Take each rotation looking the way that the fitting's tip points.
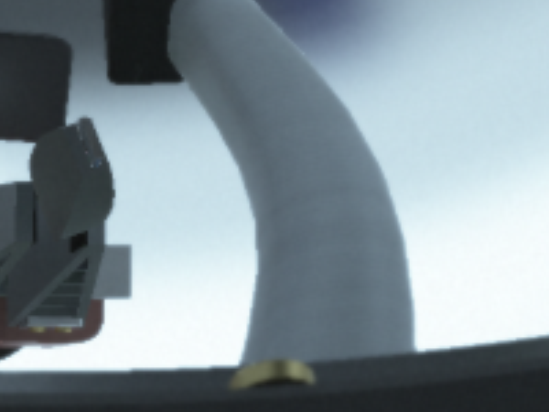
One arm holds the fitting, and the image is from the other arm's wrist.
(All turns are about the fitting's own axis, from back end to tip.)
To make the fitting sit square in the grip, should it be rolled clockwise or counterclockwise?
Counterclockwise
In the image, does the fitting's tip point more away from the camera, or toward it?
Toward
